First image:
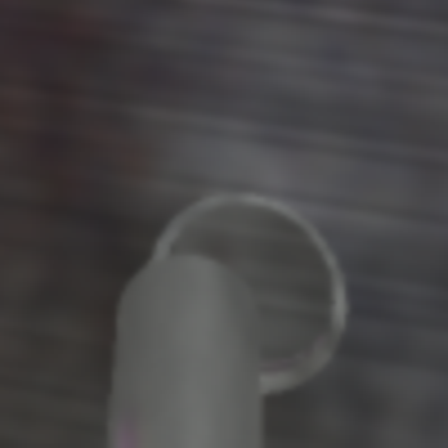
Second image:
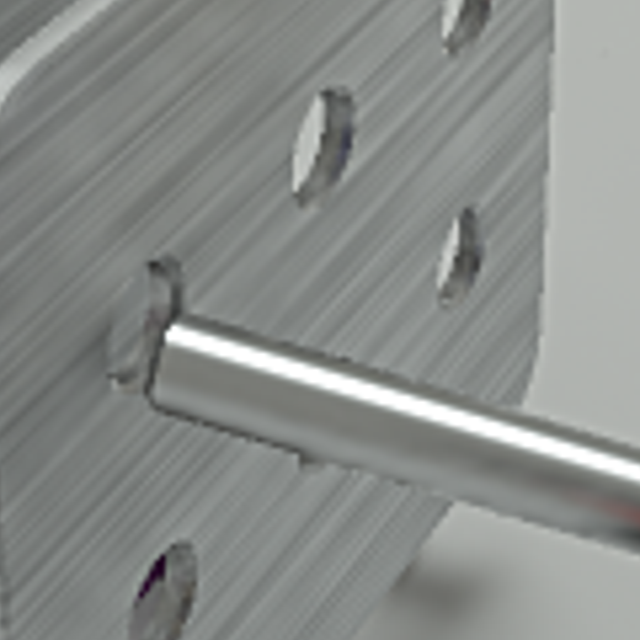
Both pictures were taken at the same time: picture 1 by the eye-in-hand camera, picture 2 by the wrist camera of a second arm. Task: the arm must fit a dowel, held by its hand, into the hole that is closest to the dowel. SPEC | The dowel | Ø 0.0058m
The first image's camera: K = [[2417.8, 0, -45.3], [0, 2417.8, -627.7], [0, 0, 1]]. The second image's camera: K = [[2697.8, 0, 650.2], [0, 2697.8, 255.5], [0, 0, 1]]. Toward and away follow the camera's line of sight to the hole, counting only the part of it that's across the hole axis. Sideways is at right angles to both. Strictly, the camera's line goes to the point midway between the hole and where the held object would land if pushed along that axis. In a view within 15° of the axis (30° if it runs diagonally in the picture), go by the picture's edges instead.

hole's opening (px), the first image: [246, 293]
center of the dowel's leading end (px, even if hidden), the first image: [189, 311]
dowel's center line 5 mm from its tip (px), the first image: [186, 381]
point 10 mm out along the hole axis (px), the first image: [197, 391]
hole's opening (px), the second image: [147, 324]
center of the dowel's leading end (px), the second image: [158, 358]
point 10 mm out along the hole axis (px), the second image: [303, 372]
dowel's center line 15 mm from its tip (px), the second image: [413, 434]
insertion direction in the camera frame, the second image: [-0.92, -0.26, 0.28]
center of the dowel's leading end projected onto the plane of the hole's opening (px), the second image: [128, 348]
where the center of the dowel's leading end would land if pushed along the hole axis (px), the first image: [198, 293]
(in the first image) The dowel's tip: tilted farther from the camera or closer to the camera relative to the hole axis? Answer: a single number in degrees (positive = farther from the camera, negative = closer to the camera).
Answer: -4
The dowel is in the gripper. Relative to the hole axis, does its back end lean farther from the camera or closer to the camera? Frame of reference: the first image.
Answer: farther
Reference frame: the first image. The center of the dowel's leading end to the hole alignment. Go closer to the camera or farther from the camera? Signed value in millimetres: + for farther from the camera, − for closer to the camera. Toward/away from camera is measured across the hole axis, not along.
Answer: -1
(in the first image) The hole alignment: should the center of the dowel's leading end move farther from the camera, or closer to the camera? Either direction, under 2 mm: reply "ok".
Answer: ok
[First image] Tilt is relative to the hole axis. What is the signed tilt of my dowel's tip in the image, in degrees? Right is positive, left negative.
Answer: -14°
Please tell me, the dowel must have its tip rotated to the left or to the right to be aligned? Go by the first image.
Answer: To the right.
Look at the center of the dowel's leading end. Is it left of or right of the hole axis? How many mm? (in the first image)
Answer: 2 mm left
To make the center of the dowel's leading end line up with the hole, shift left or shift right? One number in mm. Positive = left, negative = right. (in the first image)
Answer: -2
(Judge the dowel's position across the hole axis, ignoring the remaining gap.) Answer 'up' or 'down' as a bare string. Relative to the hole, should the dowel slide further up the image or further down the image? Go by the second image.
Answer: up
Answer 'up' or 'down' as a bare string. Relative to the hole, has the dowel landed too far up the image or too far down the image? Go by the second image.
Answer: down
